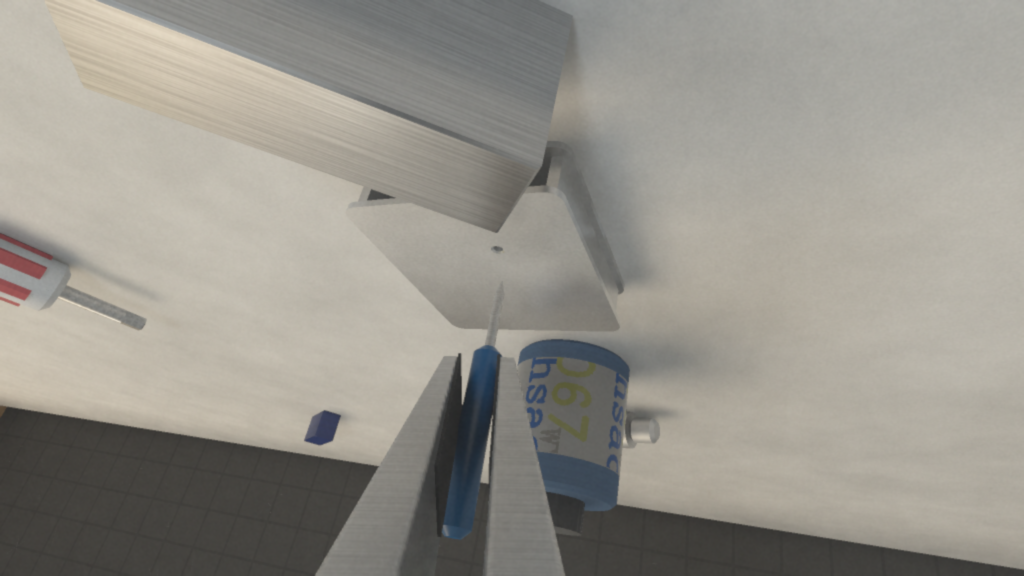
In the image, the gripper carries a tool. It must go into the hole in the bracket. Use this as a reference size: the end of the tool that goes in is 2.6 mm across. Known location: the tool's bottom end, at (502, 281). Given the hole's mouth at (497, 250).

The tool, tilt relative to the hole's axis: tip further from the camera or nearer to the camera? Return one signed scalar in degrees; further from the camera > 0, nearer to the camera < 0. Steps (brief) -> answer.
If it were straight, the tool would be seen about 62° from end-on
It's seen about 61° from end-on
Its back end leans 62 - 61 = 1° nearer to the camera, so its tip points further from the camera
Final answer: +1
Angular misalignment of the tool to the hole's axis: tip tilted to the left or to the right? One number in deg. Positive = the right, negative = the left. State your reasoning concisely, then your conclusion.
Tip at (502, 281)
50 mm back along its center line: (466, 468)
If it were straight, that would be at (460, 468)
The difference has a component of 5.5 px to the right
At about 4.36 px/mm, that's 5.5 / 4.36 = 1.3 mm
Its back end leans asin(1.3 / 50) = 1° that way, so its tip points to the left
Final answer: -1
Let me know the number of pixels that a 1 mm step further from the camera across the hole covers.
1.8
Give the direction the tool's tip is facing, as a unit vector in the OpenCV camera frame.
[0.16, -0.86, 0.49]
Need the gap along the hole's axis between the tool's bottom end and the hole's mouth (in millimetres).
9.4
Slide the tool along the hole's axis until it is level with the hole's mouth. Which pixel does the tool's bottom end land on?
(508, 252)
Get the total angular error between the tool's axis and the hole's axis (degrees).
2
